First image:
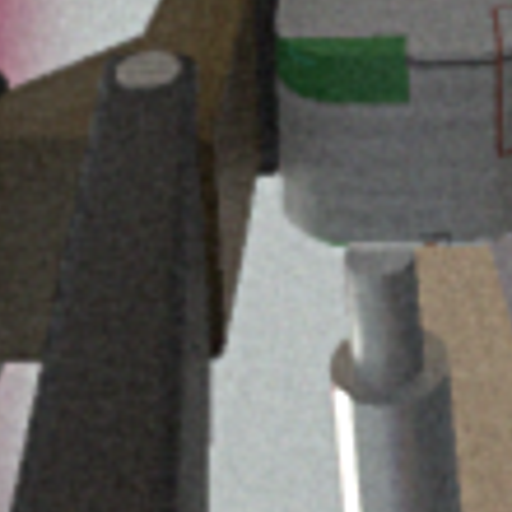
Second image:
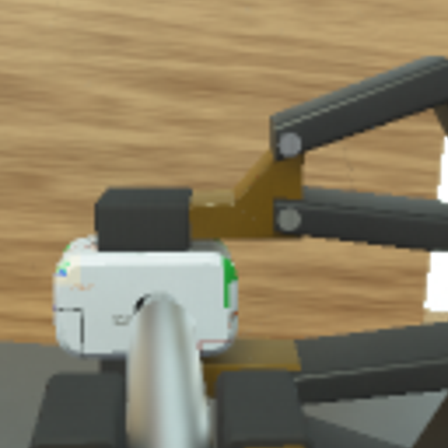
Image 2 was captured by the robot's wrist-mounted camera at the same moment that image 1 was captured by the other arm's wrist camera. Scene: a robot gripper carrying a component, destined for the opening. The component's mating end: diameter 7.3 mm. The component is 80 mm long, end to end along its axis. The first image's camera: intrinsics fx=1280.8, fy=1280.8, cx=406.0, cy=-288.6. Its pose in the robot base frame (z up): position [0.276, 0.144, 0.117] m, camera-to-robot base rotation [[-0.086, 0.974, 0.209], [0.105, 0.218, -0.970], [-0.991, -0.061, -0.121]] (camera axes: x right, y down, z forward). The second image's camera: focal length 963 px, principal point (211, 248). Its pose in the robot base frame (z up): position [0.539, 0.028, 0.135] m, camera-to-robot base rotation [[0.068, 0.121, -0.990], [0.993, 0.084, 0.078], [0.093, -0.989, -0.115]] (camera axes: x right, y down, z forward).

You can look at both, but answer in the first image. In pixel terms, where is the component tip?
(378, 253)

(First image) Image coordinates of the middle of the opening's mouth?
(415, 146)

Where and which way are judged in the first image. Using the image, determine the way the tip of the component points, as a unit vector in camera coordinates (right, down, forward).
[-0.08, -0.98, -0.21]

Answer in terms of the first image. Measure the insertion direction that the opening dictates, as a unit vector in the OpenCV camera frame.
[-0.01, -0.98, -0.22]

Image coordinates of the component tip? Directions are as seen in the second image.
(160, 308)

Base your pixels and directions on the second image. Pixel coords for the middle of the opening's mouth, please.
(152, 311)

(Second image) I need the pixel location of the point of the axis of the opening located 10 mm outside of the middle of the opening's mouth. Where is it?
(152, 326)

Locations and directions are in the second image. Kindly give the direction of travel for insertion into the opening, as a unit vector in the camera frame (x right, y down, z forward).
[-0.06, -0.21, 0.98]

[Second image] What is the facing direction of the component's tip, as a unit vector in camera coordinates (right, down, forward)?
[-0.07, -0.28, 0.96]

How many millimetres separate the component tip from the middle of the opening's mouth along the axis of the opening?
10.7 mm

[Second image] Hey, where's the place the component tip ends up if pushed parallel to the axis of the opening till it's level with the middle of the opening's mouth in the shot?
(160, 294)

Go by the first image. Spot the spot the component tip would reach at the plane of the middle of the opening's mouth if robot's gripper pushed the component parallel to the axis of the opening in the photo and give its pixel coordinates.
(377, 156)

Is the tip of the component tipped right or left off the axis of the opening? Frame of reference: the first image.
left

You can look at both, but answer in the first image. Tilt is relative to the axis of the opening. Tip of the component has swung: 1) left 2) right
1

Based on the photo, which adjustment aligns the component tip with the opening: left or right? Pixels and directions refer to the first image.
right

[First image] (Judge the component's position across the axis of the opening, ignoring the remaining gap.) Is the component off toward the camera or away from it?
toward

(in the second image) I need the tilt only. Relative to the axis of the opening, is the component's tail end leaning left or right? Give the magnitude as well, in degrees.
right, 1°

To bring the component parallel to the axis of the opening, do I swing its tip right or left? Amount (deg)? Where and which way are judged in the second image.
right, 1°

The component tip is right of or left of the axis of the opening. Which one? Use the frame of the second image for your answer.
right
